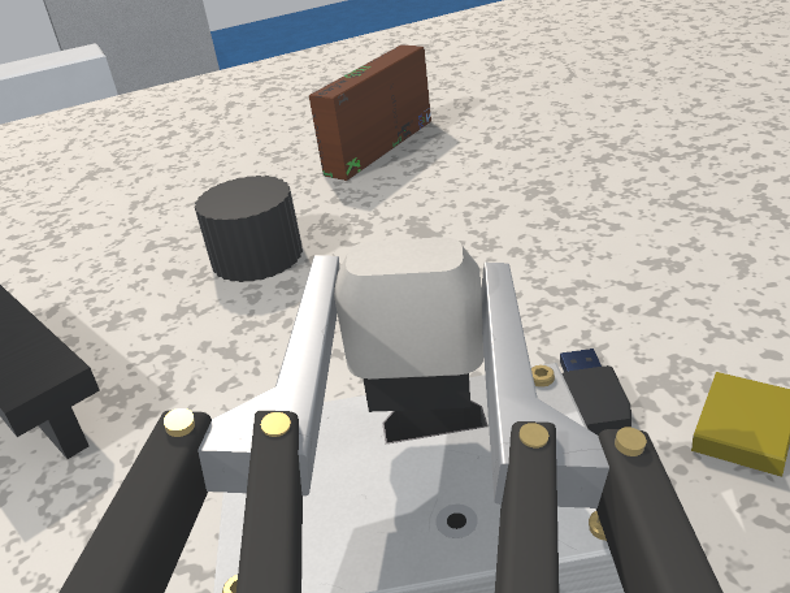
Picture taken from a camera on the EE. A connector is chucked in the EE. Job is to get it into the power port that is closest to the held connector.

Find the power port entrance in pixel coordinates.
[433, 418]

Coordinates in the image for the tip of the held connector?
[419, 393]

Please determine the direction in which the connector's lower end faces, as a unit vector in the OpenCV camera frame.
[0.09, 0.79, 0.60]

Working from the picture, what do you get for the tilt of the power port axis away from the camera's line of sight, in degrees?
46.9

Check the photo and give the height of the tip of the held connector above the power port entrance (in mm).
10.4

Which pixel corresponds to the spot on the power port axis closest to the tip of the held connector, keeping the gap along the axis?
[429, 384]

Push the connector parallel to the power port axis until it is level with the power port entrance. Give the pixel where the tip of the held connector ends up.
[424, 427]

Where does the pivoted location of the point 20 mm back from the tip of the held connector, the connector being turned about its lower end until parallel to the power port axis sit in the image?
[410, 321]

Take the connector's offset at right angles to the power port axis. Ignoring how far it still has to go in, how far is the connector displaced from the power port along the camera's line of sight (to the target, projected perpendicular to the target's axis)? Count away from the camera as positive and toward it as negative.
-2.8 mm

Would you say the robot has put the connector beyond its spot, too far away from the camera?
No

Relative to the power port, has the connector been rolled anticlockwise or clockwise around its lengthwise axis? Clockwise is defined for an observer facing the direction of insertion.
Clockwise

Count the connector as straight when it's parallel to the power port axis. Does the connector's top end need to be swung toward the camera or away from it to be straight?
The top end needs to be swung away from the camera.

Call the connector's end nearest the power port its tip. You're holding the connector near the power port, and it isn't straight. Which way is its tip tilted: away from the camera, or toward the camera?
away
